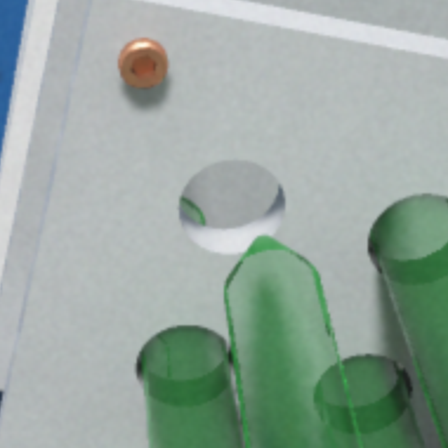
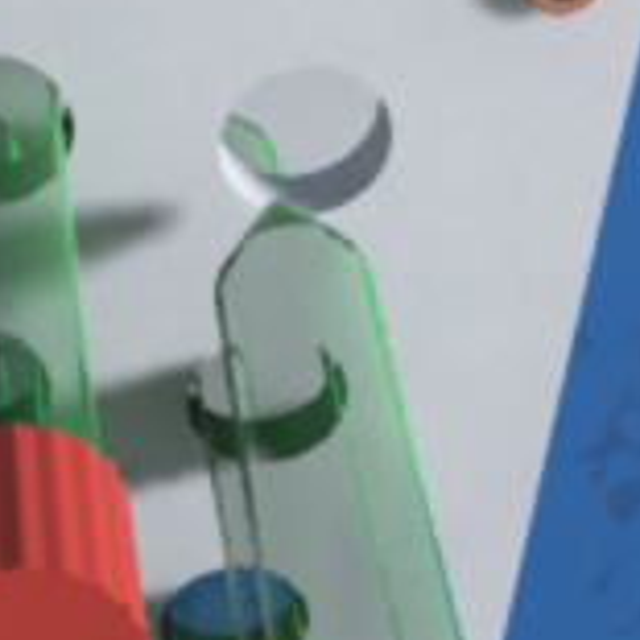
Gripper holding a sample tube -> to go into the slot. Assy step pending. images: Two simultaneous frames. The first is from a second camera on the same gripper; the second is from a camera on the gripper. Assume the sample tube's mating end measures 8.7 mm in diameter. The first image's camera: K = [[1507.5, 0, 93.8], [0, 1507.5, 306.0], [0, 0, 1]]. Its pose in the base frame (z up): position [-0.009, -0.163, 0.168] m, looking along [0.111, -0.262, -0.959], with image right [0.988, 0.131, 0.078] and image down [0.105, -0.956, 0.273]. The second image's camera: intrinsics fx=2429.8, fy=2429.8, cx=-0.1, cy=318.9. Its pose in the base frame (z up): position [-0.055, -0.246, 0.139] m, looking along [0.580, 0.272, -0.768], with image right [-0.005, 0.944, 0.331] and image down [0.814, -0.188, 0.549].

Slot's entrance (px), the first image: (231, 207)
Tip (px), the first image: (263, 244)
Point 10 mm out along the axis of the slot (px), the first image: (242, 262)
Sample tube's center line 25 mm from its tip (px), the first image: (296, 412)
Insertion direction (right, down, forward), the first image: [-0.02, -0.54, 0.84]
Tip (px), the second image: (278, 215)
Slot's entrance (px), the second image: (306, 142)
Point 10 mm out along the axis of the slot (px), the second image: (332, 235)
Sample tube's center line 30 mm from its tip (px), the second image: (345, 551)
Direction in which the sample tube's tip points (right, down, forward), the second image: [-0.01, -0.56, 0.83]
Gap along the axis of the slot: 3 mm
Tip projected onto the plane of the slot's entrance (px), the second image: (271, 187)
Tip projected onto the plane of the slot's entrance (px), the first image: (259, 227)
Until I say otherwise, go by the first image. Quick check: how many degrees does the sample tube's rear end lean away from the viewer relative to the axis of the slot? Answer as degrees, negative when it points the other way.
1
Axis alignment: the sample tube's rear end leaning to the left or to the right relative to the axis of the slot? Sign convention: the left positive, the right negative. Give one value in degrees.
1
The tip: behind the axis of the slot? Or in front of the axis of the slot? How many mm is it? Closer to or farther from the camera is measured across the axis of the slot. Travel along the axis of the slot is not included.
Behind, 3 mm
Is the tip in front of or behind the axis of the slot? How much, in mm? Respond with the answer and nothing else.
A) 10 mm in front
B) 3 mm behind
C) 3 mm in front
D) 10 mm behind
B
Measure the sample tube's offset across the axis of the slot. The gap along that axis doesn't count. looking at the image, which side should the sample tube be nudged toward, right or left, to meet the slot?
left
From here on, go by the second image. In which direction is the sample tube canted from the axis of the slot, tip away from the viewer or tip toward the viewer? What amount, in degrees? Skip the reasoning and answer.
Away, 1°
